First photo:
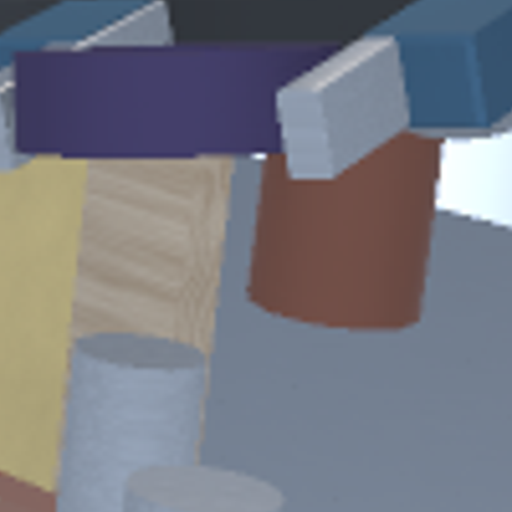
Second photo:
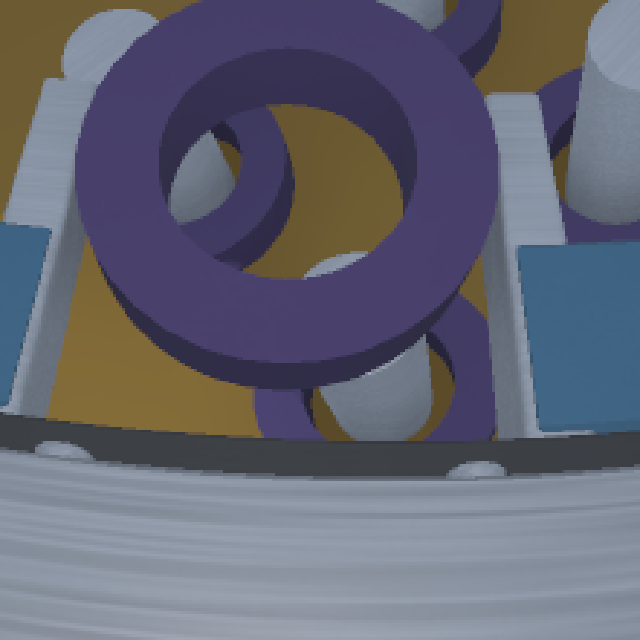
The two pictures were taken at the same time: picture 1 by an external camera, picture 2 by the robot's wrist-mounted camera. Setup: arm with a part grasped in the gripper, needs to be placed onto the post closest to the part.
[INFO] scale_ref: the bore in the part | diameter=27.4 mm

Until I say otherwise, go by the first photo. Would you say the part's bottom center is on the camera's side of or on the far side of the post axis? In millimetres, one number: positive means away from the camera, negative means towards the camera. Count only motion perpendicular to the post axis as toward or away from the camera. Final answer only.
-6
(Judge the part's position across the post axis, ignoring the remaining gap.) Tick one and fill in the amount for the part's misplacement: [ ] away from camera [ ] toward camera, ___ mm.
Toward camera, 6 mm
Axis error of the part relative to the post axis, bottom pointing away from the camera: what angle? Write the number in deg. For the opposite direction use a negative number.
-7
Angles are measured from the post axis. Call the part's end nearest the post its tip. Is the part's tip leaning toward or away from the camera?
It's leaning toward the camera.
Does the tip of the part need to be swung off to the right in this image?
No.
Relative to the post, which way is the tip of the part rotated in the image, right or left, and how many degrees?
Right, 8 degrees
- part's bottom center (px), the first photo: (178, 147)
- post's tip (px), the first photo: (140, 351)
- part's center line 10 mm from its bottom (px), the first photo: (176, 74)
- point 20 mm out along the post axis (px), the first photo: (156, 213)
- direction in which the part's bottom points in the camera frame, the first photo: [0.03, 1.00, 0.01]
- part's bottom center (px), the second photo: (285, 205)
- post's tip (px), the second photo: (353, 313)
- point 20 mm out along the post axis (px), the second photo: (338, 266)
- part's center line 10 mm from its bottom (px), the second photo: (287, 171)
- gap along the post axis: 31 mm
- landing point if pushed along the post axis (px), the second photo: (319, 288)
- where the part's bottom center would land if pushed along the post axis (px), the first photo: (154, 363)
